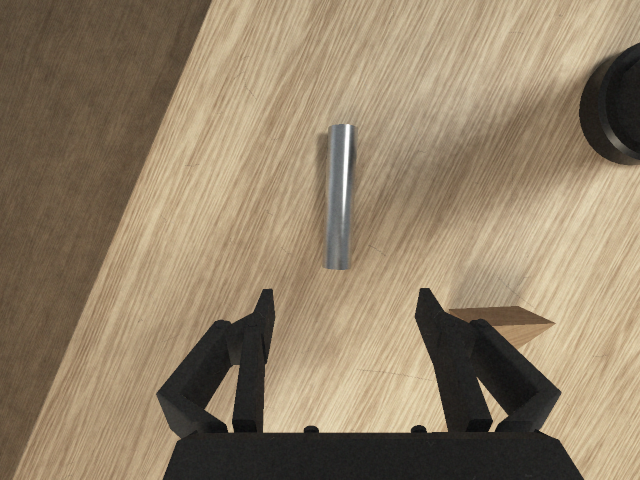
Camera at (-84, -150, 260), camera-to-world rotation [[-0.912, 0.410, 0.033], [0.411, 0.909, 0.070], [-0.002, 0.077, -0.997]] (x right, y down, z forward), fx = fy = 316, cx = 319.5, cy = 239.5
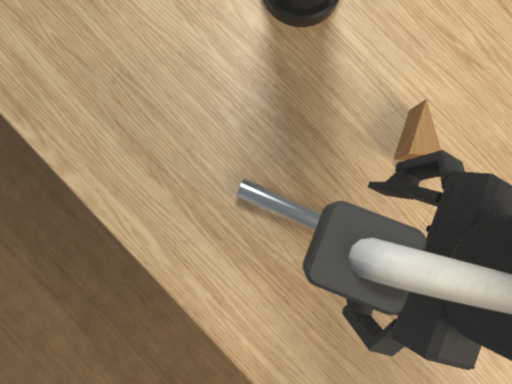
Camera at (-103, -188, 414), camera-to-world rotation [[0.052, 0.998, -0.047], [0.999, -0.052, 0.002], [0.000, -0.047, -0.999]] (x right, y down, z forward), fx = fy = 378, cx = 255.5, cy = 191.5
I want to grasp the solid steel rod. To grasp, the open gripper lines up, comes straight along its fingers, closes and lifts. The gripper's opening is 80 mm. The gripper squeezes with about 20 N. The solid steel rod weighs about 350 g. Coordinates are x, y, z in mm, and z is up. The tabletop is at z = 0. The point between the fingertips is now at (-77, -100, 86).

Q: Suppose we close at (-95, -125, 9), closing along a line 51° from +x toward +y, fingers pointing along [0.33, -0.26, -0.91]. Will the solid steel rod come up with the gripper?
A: No
